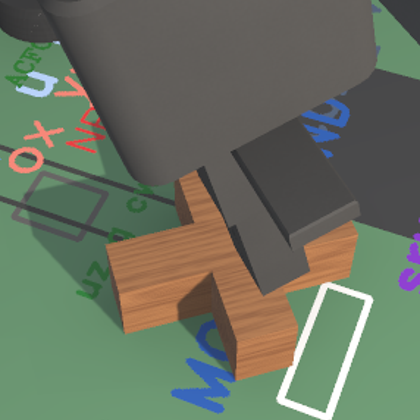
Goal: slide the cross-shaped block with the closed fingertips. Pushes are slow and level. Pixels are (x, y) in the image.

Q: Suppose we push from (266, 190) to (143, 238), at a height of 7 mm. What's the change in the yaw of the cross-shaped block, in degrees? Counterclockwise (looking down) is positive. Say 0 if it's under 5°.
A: 56
